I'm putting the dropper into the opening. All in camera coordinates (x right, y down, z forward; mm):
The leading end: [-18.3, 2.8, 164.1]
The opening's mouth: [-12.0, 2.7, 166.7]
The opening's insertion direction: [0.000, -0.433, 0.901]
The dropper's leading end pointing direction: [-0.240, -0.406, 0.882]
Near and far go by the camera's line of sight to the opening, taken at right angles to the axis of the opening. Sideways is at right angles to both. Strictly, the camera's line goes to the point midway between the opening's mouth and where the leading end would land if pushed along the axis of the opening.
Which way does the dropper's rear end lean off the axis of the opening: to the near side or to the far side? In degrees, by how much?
3.8° to the near side
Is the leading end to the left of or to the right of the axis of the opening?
Left
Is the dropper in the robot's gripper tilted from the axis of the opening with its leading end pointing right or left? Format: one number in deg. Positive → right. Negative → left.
-13.4
